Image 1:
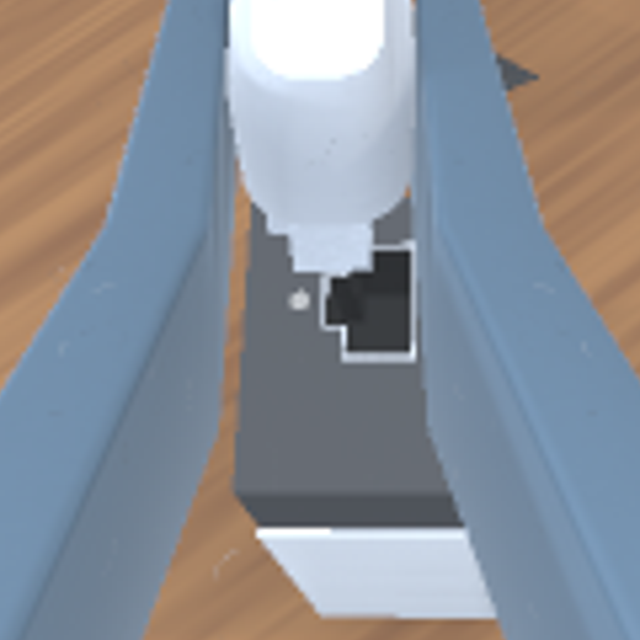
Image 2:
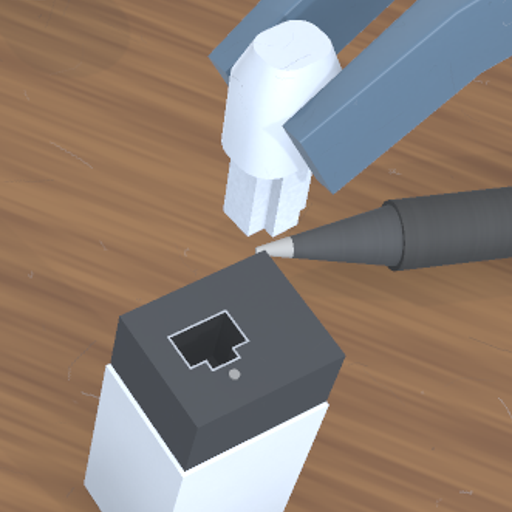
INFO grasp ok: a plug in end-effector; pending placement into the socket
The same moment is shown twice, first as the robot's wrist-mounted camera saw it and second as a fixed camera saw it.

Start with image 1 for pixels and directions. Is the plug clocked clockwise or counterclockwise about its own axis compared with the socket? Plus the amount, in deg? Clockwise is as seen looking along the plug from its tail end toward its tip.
counterclockwise, 2 deg
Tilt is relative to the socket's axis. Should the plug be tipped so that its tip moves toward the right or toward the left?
Its tip should move toward the right.
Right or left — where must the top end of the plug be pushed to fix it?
It must be pushed to the left.
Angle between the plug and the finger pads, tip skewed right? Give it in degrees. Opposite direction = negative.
2
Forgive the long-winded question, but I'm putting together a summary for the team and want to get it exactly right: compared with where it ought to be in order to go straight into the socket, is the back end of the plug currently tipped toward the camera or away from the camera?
Toward
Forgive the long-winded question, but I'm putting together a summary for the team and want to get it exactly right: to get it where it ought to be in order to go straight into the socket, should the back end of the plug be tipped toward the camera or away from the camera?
Away
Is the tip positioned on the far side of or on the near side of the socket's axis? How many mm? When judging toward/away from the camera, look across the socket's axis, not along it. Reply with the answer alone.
near side, 4.2 mm
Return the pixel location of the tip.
(332, 208)
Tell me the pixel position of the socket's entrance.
(379, 300)
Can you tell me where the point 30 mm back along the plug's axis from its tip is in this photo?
(320, 42)
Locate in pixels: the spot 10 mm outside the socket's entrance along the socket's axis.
(368, 266)
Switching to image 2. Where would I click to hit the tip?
(263, 210)
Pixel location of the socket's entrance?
(208, 339)
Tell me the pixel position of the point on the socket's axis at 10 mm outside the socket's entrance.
(217, 308)
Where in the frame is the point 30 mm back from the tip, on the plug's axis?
(287, 71)
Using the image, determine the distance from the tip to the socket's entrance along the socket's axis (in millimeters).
35.4 mm
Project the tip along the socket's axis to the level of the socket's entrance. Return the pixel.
(228, 329)
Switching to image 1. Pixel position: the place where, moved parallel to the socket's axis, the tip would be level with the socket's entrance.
(379, 340)
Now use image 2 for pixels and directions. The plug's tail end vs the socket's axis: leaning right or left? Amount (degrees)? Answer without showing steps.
left, 5 deg
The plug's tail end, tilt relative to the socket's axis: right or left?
left
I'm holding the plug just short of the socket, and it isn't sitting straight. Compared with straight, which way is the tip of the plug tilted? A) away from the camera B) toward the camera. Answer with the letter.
B
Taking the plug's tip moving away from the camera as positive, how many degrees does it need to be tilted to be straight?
4°
